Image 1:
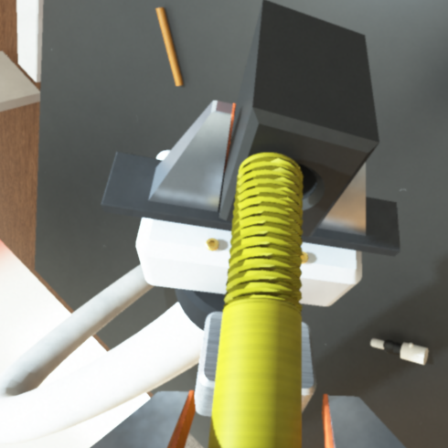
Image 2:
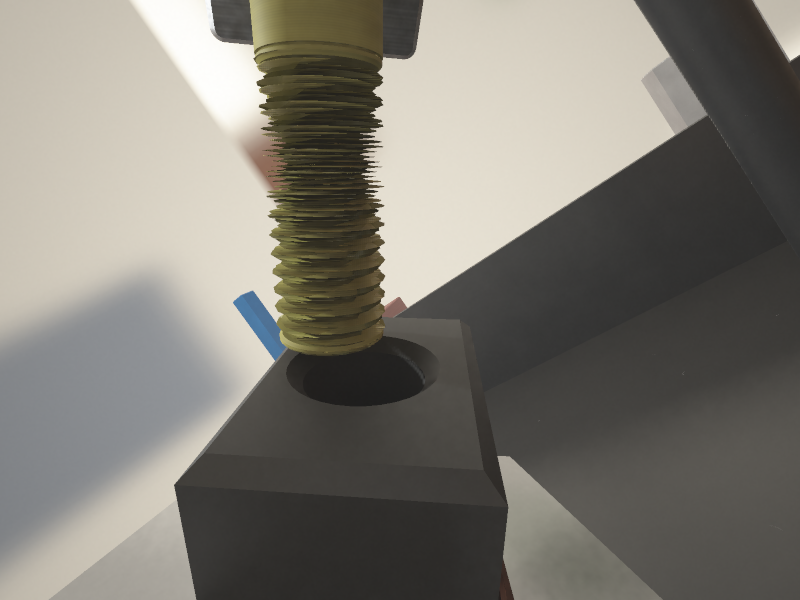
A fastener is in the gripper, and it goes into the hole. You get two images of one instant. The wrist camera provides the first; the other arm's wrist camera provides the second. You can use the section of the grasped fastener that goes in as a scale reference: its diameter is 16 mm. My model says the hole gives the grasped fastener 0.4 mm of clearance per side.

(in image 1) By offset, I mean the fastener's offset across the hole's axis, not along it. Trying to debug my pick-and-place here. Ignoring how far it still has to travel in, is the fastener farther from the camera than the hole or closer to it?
Closer
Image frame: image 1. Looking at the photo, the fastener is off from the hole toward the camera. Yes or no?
Yes
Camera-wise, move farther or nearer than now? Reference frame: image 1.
Farther
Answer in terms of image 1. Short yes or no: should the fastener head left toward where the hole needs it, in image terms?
No
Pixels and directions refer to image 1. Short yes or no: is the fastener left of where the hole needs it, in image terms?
Yes
